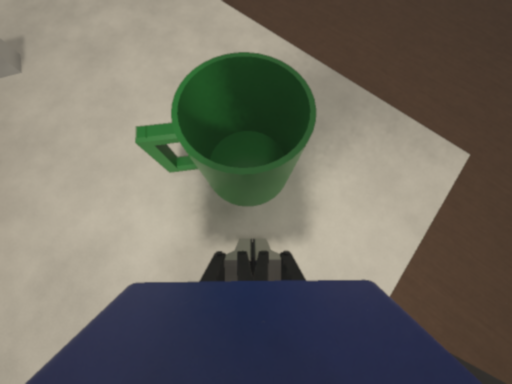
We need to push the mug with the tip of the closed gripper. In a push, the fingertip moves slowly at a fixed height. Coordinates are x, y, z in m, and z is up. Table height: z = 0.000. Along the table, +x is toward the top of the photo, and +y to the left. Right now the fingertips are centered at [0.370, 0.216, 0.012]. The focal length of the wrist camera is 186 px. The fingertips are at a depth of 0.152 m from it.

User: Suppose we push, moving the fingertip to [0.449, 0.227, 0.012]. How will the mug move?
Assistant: It slides along with almost no turn.
